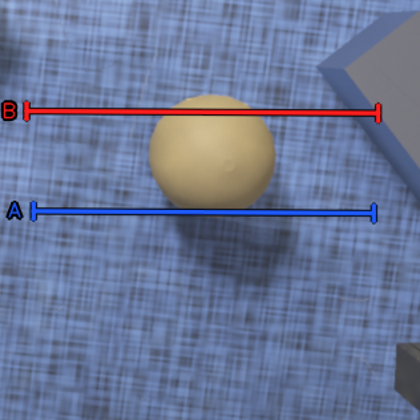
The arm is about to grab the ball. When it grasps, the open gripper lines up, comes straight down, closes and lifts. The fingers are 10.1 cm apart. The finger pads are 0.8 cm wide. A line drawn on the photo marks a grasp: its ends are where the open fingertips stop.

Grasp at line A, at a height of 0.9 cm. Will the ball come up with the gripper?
No.
